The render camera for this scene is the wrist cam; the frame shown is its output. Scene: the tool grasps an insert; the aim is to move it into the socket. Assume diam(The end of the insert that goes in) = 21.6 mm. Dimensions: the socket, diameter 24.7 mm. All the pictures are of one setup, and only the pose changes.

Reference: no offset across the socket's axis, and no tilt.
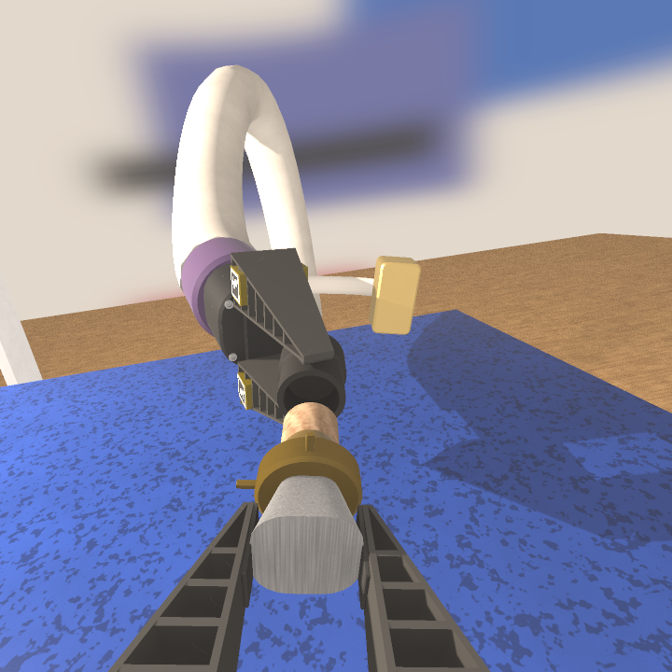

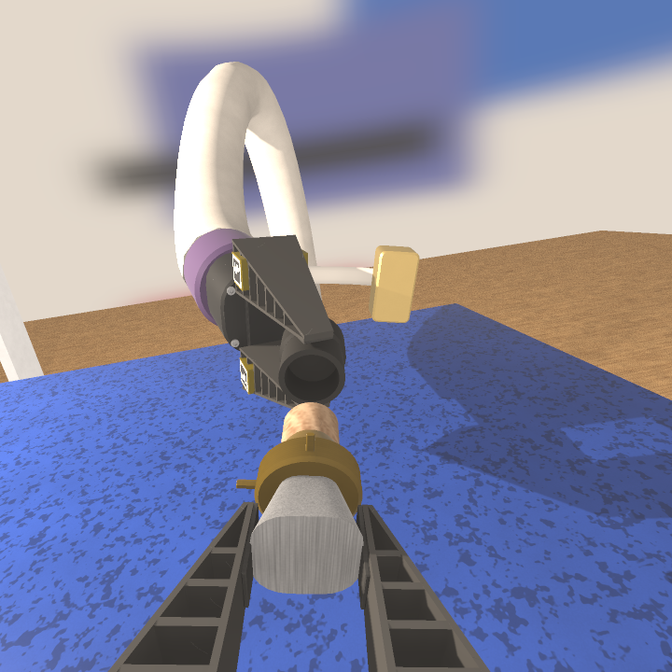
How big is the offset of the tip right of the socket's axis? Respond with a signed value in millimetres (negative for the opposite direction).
0.3
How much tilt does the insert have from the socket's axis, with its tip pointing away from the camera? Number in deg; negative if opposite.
0
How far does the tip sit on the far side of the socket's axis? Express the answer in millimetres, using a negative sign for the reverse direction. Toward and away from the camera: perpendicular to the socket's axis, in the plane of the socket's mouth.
5.6
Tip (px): (311, 423)
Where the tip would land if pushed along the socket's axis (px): (312, 389)
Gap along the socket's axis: 24.1 mm

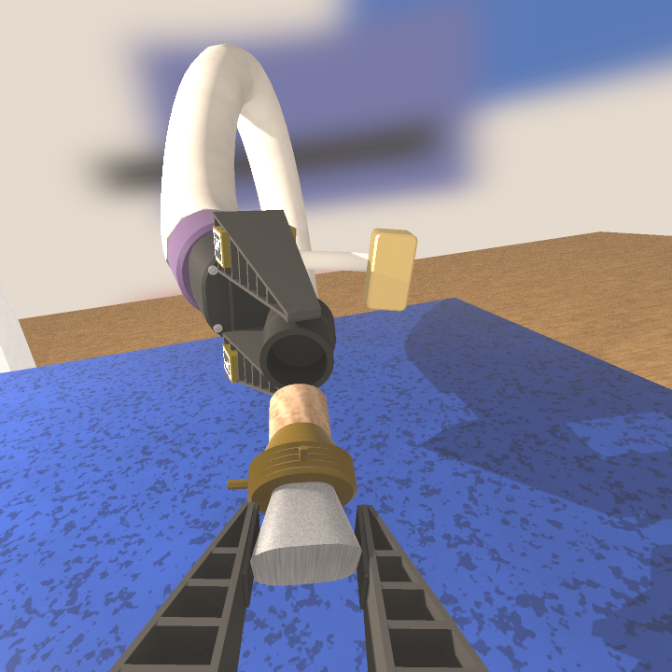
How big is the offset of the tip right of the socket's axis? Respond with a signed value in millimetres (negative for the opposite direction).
2.0
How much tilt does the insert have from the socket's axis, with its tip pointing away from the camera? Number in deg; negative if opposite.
-17
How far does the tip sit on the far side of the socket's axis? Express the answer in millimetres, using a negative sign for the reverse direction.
8.3
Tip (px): (298, 401)
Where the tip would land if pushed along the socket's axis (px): (300, 379)
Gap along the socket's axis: 14.9 mm
